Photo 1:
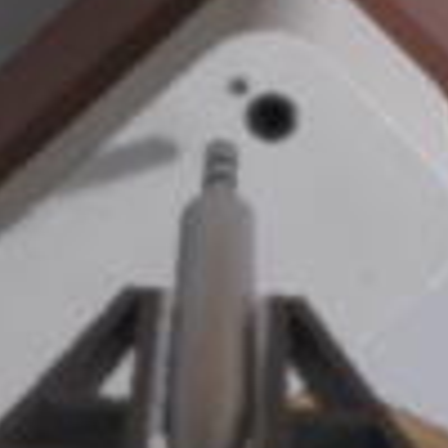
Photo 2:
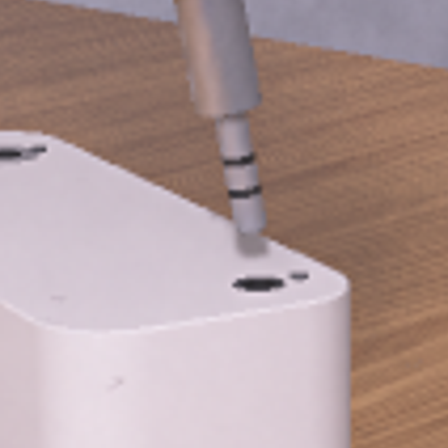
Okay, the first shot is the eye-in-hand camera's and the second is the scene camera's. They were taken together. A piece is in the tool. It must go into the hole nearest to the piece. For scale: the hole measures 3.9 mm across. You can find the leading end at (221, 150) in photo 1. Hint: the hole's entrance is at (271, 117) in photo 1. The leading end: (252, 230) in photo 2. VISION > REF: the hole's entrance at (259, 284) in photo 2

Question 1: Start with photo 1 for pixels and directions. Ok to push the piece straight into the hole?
Not yet. Tilt the piece's rear end 6° left and 7° towards the camera, pivoting on its leading end. Move the piece 4.2 mm right and 3.1 mm towards the camera. Then push it straight in.
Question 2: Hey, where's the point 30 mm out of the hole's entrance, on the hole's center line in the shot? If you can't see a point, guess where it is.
(246, 235)
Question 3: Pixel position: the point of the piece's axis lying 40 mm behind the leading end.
(208, 389)
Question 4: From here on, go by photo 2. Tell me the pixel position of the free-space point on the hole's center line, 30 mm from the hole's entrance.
(253, 4)
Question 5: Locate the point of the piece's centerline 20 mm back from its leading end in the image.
(218, 51)
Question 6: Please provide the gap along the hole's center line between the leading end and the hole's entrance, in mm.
4.5 mm
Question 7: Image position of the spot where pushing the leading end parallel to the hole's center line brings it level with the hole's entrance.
(253, 271)
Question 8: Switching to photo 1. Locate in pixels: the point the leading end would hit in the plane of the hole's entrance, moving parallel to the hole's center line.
(226, 135)
